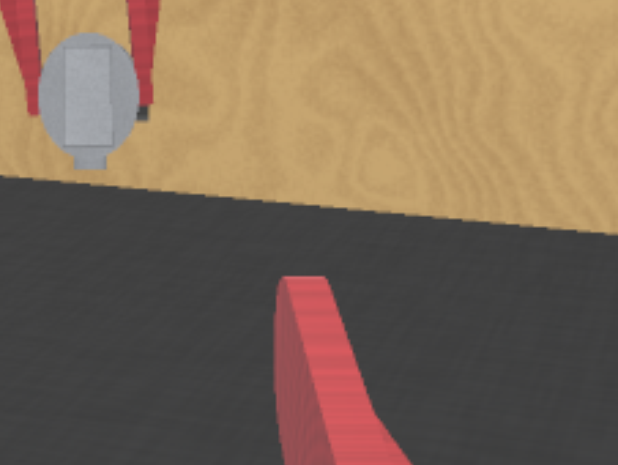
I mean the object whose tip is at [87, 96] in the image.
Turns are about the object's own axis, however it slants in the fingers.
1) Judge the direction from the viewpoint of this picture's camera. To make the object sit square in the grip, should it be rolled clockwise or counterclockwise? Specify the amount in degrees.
5° counterclockwise
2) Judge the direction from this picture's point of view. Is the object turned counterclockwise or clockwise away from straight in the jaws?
Clockwise
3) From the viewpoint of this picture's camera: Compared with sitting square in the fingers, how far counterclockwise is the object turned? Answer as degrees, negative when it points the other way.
-5
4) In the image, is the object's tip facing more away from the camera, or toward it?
Toward
